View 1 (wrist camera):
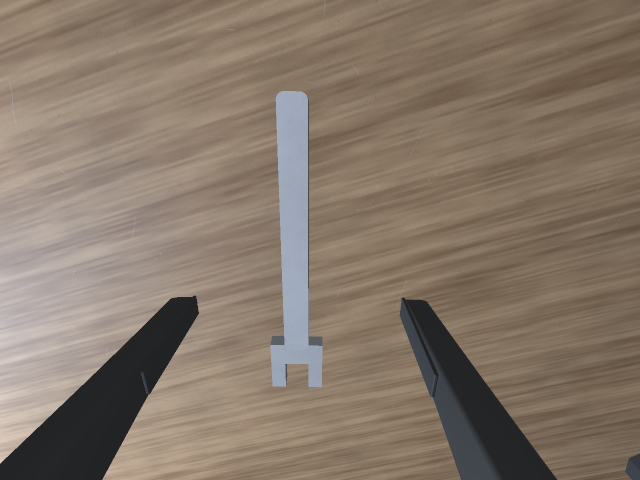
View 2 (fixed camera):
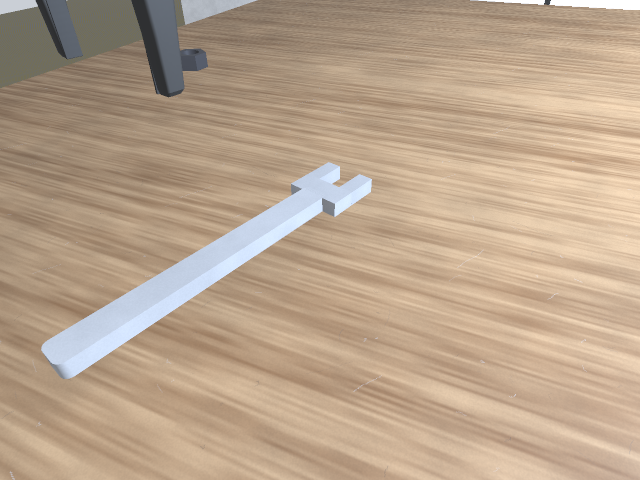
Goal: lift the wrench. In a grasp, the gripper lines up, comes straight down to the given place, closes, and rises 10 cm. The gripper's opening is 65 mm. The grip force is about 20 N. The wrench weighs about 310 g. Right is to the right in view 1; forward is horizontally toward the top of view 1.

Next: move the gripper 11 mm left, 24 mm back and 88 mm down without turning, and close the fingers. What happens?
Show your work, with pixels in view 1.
Open fingertips: (237, 256) and (344, 257)
Their height above the table: 19 mm
Way in: clear.
Between the pads: nothing. They close 9 mm short of it.
Answer: The fingers miss it, and close on air.
